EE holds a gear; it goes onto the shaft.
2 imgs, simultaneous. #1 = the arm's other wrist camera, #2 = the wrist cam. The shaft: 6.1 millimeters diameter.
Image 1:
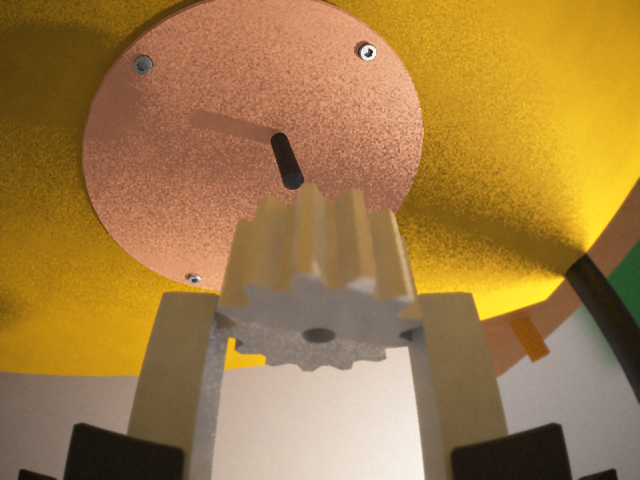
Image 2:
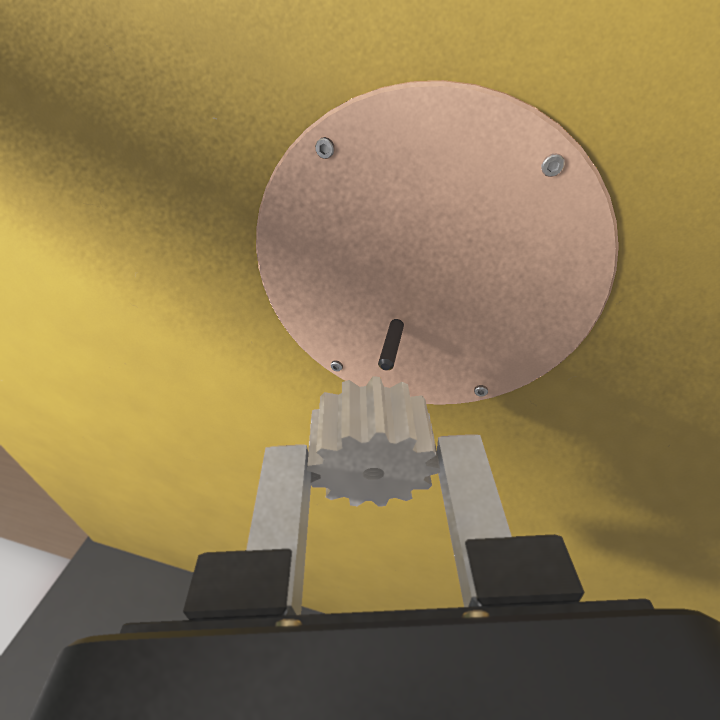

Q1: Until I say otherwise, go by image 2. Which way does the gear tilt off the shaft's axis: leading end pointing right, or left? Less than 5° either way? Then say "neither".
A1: Left
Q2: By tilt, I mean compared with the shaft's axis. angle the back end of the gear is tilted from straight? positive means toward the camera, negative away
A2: +4°
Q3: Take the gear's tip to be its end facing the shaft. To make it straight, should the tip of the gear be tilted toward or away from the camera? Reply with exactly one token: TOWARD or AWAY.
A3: TOWARD
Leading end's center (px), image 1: (318, 252)
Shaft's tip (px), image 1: (294, 183)
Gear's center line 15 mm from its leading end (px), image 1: (318, 310)
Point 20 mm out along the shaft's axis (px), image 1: (312, 232)
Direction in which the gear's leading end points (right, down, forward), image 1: [0.00, -0.72, 0.69]
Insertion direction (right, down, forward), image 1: [-0.26, -0.69, 0.67]
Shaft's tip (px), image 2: (385, 367)
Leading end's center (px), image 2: (370, 418)
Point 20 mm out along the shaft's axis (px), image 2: (374, 406)
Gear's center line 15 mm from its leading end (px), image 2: (372, 457)
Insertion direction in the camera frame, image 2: [0.23, -0.67, 0.71]
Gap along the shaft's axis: 26 mm
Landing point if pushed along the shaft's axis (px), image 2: (385, 365)
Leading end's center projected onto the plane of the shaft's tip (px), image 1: (294, 186)
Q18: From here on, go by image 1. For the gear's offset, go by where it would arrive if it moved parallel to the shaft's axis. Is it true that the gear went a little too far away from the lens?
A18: Yes
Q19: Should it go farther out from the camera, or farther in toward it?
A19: Farther in toward the camera, 1 mm.
